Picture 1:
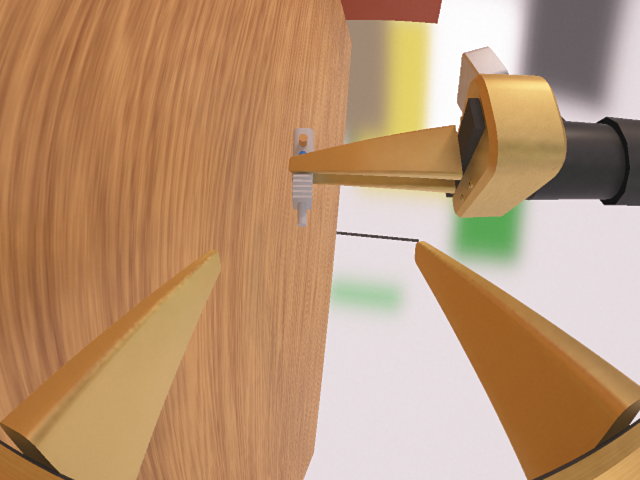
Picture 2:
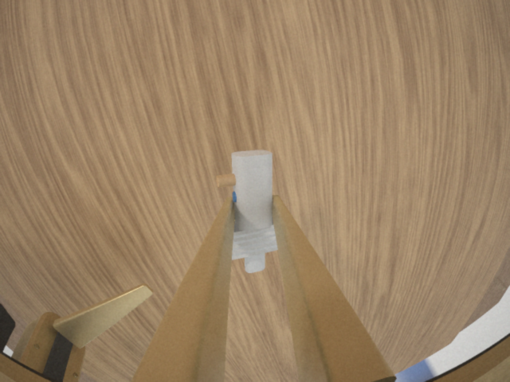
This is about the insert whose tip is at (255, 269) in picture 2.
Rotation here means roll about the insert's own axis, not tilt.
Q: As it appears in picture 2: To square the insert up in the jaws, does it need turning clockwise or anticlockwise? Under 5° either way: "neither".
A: clockwise
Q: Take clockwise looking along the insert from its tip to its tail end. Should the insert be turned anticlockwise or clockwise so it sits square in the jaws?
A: anticlockwise
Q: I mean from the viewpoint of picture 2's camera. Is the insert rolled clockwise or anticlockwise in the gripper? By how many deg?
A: anticlockwise, 19°
